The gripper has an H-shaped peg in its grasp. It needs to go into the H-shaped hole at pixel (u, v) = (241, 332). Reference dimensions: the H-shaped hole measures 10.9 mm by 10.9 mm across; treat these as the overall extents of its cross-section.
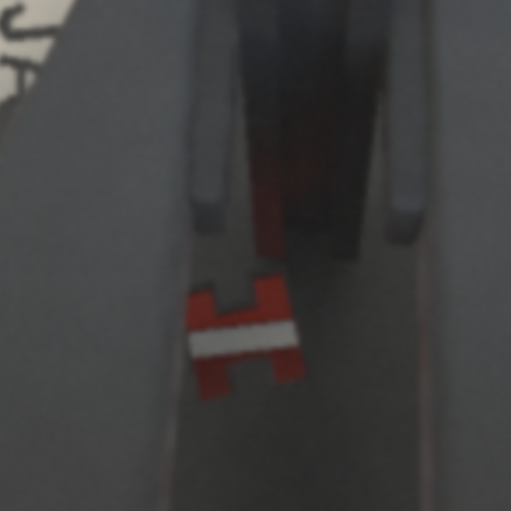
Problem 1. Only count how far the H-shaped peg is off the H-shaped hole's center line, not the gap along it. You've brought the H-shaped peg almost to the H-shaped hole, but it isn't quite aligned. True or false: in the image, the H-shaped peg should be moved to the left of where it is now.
True
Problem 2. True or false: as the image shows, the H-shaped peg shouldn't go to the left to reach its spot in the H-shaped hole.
False
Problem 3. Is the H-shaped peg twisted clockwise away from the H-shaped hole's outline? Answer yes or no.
Yes
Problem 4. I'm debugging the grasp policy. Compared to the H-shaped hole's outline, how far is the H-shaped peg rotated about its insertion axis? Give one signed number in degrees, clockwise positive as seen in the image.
16°
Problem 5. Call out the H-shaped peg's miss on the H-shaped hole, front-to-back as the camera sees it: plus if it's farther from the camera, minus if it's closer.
+11.7 mm
